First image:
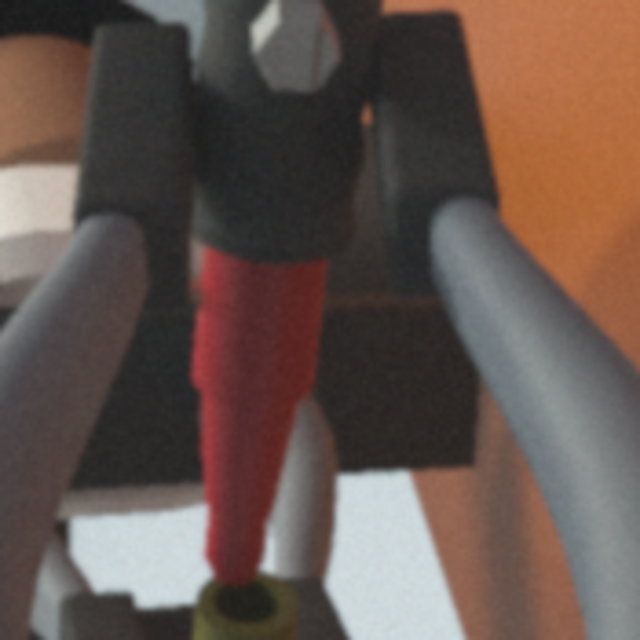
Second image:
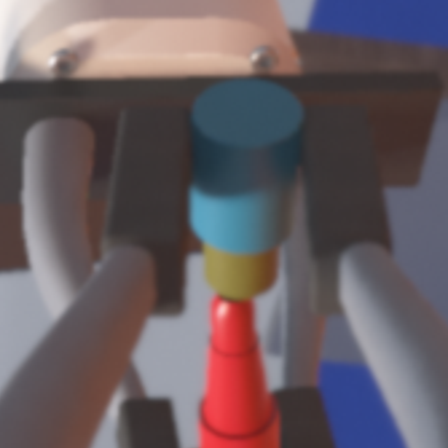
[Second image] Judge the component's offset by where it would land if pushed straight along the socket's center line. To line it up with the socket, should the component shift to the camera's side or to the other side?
the other side
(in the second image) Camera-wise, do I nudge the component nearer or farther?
farther
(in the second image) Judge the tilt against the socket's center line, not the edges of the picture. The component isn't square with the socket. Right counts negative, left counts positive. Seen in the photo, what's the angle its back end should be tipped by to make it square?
4°
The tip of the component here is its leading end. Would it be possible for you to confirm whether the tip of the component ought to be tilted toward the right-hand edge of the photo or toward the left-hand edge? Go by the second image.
It ought to be tilted toward the right-hand edge.
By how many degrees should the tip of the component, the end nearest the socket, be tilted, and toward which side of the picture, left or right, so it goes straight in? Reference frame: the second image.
4° to the right
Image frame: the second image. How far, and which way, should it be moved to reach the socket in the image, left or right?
1 mm right
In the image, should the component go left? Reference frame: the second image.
No
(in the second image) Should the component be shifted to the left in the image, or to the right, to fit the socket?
It should be shifted to the right.
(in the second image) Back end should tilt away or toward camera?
away
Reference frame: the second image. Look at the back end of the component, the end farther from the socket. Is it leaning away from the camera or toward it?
Toward it
